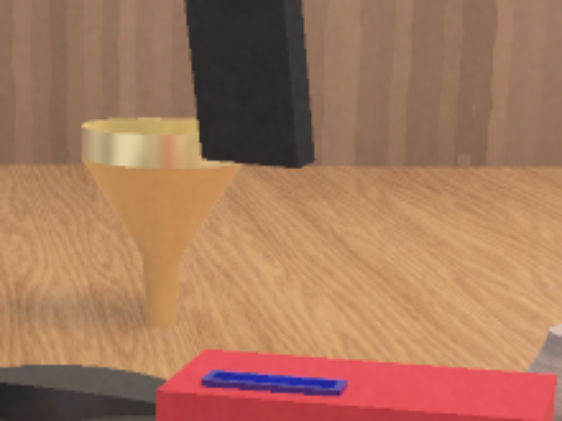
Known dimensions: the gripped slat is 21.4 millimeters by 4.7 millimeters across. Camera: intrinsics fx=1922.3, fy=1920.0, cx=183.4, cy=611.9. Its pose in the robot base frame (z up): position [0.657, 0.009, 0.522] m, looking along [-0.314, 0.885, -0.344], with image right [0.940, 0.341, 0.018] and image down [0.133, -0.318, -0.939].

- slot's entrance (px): (274, 379)
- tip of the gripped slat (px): (257, 161)
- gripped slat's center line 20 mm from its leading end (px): (246, 42)
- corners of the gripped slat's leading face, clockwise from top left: (201, 159), (218, 153), (315, 162), (298, 169)
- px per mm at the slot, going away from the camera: 1.3
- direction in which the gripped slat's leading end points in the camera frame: [0.11, 0.89, 0.45]
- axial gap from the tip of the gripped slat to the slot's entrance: 38.5 mm
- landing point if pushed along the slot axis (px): (250, 380)
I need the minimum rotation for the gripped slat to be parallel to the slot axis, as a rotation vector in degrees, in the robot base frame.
[-9, 5, 0]
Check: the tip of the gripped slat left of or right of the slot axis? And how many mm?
left, 4.2 mm
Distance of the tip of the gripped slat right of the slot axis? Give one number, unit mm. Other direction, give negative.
-4.2
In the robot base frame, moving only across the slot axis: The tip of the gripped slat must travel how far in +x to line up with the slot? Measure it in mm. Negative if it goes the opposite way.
3.7
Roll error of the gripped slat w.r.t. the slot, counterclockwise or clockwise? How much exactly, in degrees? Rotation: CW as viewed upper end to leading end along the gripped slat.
clockwise, 27°
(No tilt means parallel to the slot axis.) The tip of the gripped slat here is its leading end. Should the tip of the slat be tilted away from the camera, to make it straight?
No
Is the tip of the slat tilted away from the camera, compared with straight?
Yes
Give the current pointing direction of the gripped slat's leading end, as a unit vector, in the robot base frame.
[0.08, 0.15, -0.98]
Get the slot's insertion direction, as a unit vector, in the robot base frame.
[0.00, 0.00, -1.00]
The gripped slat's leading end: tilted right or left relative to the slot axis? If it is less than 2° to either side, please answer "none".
right
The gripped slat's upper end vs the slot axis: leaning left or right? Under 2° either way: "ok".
left
